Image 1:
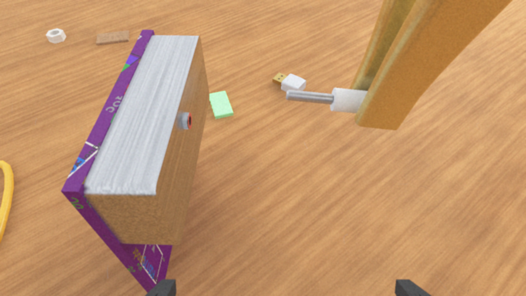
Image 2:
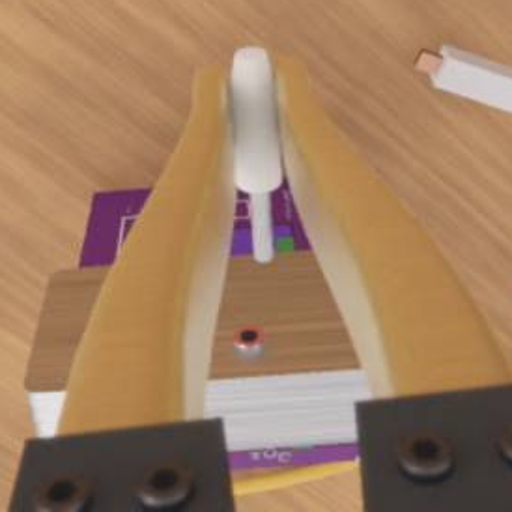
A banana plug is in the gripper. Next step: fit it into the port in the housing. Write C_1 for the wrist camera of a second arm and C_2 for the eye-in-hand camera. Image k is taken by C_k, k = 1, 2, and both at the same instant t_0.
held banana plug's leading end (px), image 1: (286, 94)
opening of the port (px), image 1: (189, 120)
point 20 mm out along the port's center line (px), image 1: (234, 121)
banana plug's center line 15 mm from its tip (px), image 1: (325, 98)
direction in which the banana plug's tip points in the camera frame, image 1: [-1.00, -0.10, -0.03]
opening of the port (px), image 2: (249, 335)
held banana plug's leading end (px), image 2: (264, 258)
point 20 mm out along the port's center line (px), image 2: (241, 272)
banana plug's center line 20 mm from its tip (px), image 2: (258, 172)
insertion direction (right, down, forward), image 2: [0.08, 0.88, 0.47]
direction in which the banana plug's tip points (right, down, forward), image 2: [0.06, 0.92, 0.40]
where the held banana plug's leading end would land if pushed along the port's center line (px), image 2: (277, 402)
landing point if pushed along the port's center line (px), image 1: (177, 92)
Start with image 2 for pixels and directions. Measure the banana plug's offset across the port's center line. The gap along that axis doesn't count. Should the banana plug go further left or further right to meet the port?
left
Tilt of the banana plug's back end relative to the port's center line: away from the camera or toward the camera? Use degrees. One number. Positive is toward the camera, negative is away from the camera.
-5
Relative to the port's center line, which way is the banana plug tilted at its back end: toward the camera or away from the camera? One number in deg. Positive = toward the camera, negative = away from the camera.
-5
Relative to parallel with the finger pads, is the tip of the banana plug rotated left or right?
left
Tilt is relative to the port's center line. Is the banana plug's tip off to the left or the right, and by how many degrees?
The left, 2°
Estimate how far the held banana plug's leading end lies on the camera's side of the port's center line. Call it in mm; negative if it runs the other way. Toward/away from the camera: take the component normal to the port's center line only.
21
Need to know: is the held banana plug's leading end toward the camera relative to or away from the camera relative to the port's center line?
toward
